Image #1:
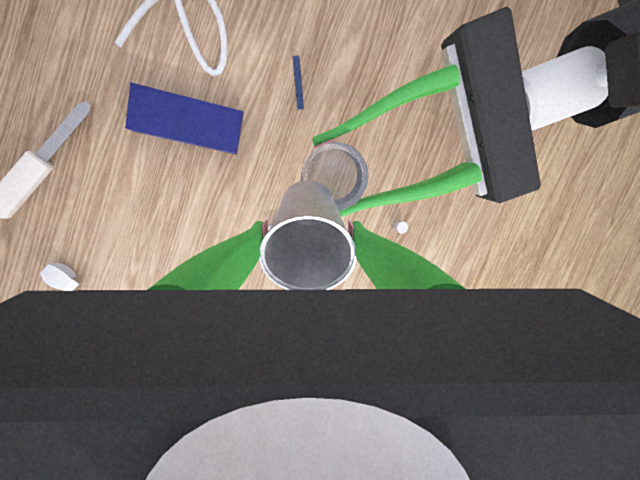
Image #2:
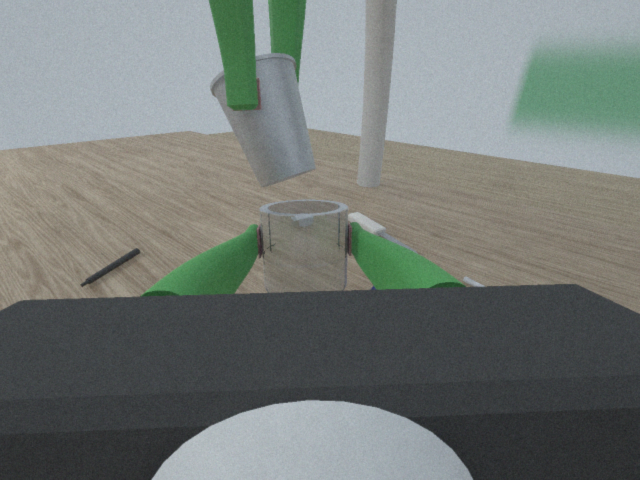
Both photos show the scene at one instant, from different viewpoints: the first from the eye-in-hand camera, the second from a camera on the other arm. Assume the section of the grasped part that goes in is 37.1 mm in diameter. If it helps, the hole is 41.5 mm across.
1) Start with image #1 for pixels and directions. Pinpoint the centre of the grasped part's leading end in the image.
x=307, y=203
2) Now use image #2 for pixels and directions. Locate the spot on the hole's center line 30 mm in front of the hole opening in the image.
x=302, y=152
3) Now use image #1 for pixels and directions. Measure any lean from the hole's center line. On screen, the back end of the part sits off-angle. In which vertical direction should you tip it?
Up
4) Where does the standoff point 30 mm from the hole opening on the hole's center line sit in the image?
x=338, y=181
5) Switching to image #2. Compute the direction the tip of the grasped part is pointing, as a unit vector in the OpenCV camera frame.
[0.32, 0.93, 0.17]
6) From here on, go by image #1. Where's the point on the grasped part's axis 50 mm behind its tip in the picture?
x=308, y=244
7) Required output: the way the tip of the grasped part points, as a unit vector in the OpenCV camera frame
[-0.02, -0.57, 0.82]
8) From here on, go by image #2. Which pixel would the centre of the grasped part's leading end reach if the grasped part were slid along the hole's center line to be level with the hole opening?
x=289, y=199
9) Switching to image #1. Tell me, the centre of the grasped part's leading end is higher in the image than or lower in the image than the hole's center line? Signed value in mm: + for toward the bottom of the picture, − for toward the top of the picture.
17.6
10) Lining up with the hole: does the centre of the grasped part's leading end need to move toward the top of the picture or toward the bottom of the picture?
up
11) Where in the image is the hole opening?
x=334, y=177
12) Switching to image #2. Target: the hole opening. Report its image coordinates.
x=303, y=206
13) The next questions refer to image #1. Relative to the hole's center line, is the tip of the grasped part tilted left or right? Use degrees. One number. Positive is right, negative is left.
0
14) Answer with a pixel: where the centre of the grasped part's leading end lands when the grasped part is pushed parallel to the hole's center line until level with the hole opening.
x=307, y=201
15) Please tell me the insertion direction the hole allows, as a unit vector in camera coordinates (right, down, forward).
[-0.02, -0.27, 0.96]
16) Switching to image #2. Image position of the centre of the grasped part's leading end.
x=288, y=178
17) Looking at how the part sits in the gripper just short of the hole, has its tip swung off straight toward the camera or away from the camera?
Its tip has swung 7° toward the camera.
